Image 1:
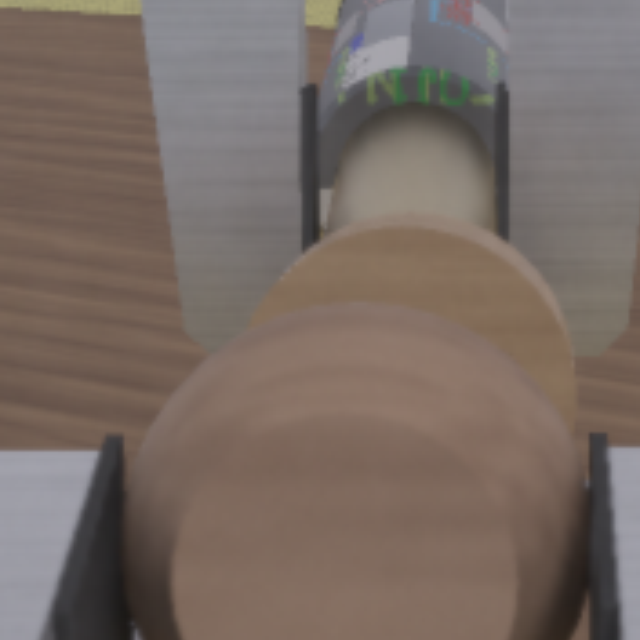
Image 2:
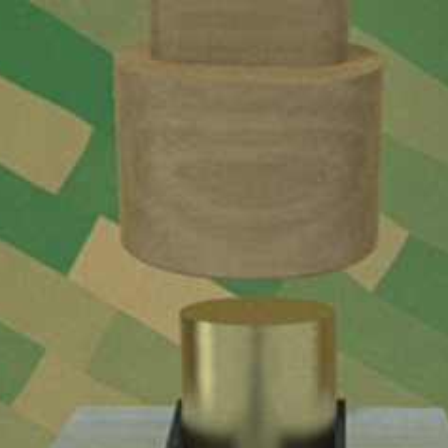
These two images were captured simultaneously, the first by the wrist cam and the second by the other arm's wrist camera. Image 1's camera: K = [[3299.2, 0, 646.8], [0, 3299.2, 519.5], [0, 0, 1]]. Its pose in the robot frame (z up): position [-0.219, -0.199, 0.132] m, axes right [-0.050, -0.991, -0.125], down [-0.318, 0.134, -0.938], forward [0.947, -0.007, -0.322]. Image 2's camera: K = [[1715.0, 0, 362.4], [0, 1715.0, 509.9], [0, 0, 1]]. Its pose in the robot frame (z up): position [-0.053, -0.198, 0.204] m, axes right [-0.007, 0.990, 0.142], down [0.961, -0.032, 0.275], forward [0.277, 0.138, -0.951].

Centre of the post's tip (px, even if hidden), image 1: (404,326)
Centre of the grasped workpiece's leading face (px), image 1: (413,372)
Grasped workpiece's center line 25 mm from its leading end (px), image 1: (395,428)
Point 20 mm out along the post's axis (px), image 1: (396,418)
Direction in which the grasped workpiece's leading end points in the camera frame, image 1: [-0.03, -0.15, 0.99]
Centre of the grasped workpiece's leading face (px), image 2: (250,241)
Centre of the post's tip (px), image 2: (258,310)
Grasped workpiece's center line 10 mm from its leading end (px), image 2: (249,100)
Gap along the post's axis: 4.7 mm
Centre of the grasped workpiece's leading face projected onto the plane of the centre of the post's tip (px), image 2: (250,306)
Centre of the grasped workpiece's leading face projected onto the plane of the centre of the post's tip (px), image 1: (414,351)
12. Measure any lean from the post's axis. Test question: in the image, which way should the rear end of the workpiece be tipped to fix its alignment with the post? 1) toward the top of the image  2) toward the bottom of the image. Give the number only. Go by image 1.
2
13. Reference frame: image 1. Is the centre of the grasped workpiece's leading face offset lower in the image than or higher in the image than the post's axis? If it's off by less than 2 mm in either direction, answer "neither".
neither
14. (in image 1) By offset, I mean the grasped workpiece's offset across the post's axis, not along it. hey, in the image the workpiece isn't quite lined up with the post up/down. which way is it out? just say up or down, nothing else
down
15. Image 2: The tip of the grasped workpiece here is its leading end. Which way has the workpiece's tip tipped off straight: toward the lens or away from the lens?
Away from the lens, by 8.4°.
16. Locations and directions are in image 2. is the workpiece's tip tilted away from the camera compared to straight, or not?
yes
